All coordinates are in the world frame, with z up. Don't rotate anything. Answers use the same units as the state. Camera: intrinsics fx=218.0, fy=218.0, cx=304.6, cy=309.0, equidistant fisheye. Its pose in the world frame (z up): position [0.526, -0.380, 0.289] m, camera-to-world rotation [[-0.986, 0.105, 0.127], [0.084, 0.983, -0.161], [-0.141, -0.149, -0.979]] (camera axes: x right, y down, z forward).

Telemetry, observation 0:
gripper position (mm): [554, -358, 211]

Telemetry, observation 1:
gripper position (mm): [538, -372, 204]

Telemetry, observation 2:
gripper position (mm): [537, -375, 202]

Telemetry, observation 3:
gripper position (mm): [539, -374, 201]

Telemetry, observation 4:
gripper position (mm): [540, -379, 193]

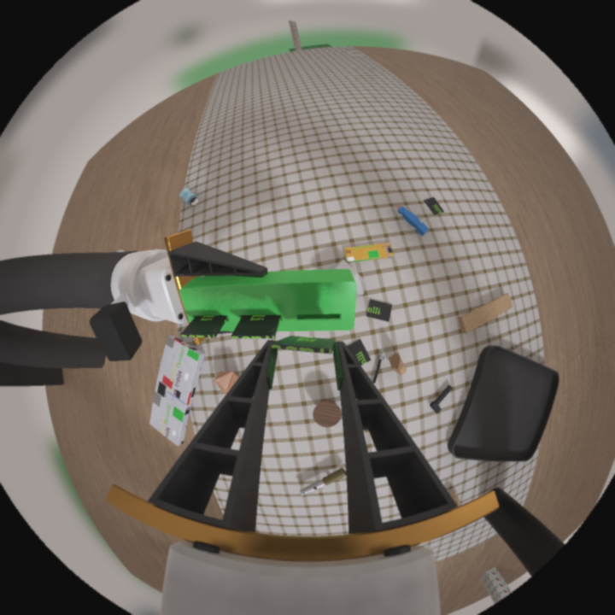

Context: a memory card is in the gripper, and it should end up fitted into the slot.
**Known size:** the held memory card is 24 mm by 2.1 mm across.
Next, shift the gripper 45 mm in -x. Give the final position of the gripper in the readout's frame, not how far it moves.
[495, -379, 193]
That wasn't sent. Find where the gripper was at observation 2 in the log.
[537, -375, 202]
